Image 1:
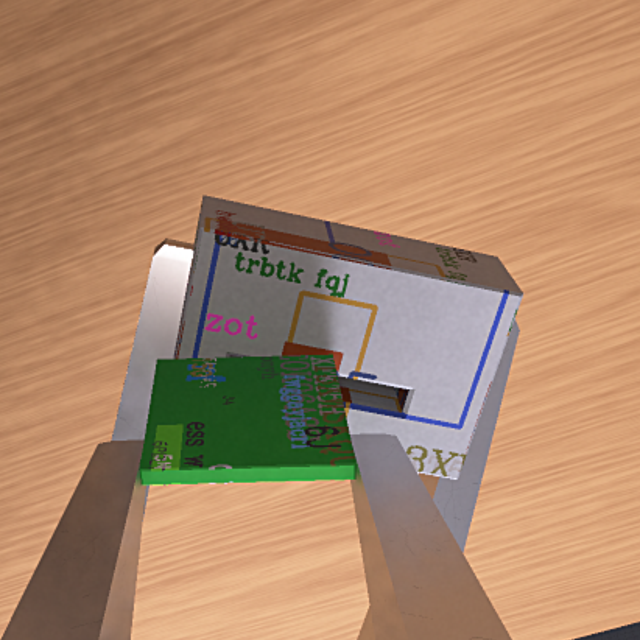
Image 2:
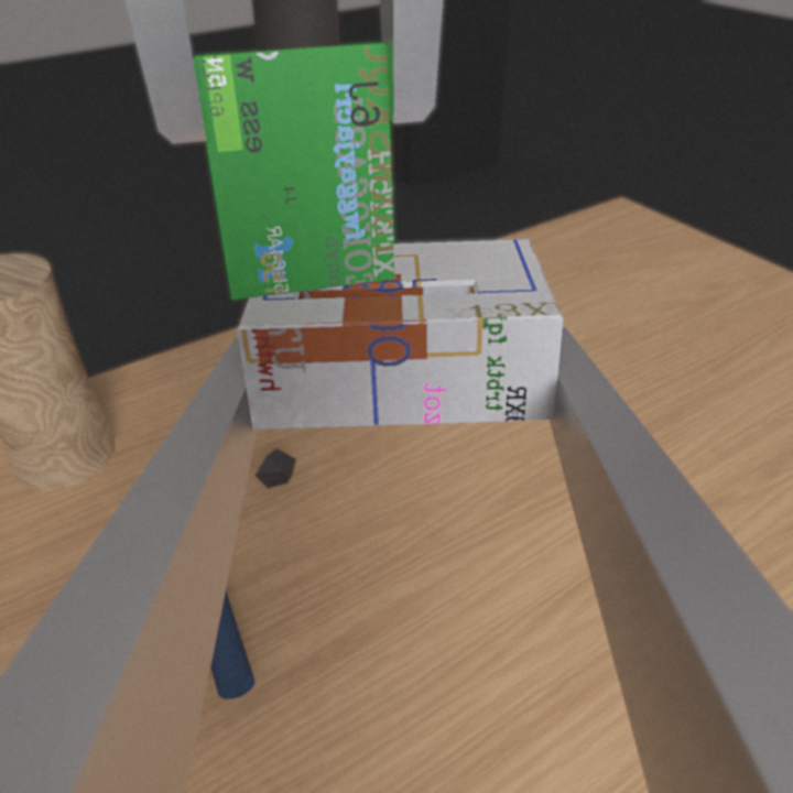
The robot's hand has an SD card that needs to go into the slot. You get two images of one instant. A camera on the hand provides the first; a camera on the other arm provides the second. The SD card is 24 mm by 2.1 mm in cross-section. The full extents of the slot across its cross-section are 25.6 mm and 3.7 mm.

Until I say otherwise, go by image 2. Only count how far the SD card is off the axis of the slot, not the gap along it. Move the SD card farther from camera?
No
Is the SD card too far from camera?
Yes
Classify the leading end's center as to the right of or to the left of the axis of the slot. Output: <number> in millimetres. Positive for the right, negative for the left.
-10.5
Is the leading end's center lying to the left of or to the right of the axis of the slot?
Left
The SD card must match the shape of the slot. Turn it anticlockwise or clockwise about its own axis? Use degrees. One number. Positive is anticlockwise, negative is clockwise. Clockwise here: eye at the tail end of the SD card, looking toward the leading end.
-13
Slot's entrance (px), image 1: [317, 386]
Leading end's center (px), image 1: [245, 363]
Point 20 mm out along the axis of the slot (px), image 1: [328, 452]
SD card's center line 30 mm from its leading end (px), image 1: [247, 466]
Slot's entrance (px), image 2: [386, 289]
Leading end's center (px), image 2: [314, 287]
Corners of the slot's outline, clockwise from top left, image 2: [299, 287], [472, 281], [475, 291], [297, 297]
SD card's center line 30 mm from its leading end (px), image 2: [292, 67]
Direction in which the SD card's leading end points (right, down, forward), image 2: [0.03, 0.84, 0.54]
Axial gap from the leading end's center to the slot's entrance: 0.1 mm
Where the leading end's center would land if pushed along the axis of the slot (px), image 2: [314, 288]
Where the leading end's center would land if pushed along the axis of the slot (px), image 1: [245, 363]
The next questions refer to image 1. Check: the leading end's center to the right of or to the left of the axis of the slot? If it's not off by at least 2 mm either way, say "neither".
Left
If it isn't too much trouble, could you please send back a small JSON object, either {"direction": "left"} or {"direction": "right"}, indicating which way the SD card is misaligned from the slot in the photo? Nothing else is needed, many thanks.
{"direction": "left"}
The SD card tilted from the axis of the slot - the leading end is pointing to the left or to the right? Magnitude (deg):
0 deg
